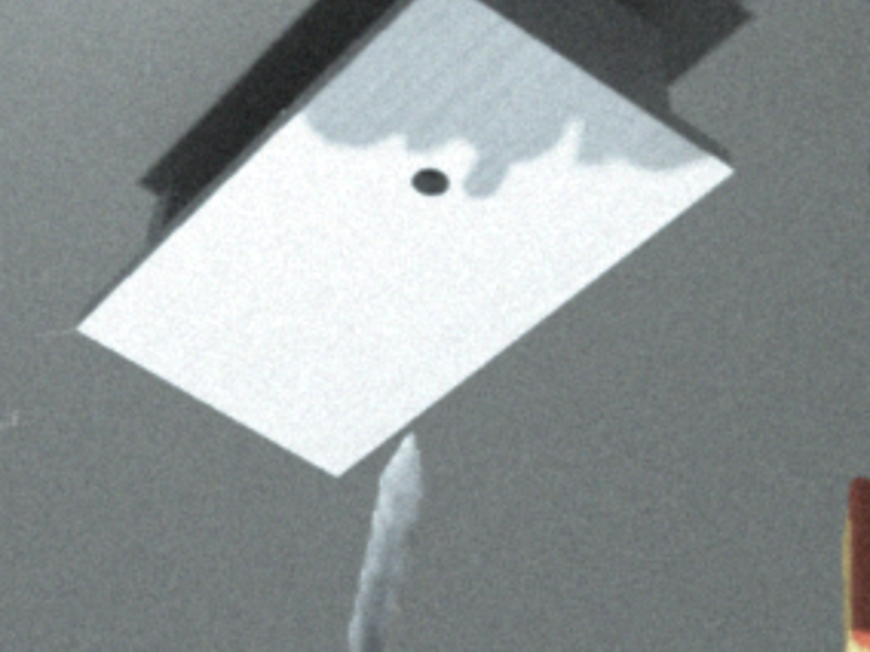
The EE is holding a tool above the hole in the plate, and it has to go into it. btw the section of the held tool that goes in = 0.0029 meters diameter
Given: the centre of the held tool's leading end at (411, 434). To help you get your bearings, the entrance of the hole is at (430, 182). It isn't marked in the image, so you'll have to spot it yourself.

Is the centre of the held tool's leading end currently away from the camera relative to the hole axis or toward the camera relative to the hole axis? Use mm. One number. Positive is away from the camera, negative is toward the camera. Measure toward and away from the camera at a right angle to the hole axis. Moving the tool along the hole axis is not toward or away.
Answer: 4.4
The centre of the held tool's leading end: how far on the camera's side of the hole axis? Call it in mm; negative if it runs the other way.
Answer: -4.4
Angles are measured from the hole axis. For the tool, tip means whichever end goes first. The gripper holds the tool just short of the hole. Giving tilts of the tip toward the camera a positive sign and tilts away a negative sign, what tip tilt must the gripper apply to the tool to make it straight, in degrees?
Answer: +9°
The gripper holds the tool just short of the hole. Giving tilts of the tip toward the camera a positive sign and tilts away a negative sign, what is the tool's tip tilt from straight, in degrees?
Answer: -9°
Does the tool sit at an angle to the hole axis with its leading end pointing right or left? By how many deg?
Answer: 7 degrees right
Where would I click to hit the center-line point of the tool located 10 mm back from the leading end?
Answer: (389, 555)
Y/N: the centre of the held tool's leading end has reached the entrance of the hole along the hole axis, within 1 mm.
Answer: No
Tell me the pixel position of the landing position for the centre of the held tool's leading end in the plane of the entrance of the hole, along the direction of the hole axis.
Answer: (418, 222)
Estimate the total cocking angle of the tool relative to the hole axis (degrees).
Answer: 11
